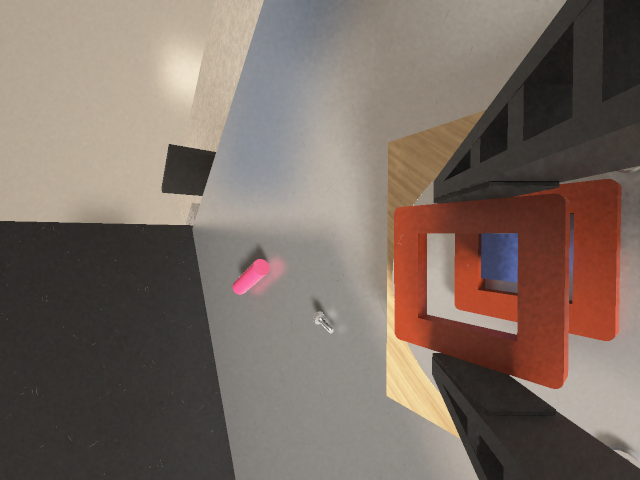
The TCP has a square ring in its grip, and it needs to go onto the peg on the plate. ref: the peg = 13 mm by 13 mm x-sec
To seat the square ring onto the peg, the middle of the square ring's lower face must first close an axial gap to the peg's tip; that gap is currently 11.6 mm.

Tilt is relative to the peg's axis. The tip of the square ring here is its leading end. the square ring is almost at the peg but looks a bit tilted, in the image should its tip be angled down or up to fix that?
its tip should be angled down.
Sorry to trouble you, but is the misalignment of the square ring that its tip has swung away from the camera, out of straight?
Yes
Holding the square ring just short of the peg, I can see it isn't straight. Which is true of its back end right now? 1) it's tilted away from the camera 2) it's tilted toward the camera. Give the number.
2
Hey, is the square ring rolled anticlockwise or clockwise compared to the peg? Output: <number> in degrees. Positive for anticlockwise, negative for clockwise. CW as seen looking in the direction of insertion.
0
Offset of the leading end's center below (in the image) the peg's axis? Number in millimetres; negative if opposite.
+4
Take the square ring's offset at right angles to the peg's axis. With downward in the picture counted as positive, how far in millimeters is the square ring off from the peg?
+4 mm
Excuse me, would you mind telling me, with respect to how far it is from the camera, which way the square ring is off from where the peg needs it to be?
Too far from the camera
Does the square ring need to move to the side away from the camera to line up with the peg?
No
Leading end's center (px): (469, 278)
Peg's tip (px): (506, 257)
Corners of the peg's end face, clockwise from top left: (481, 233), (535, 233), (534, 284), (480, 278)
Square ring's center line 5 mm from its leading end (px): (461, 281)
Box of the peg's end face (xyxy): [480, 233, 535, 284]
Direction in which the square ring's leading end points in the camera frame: [0.76, -0.02, 0.65]
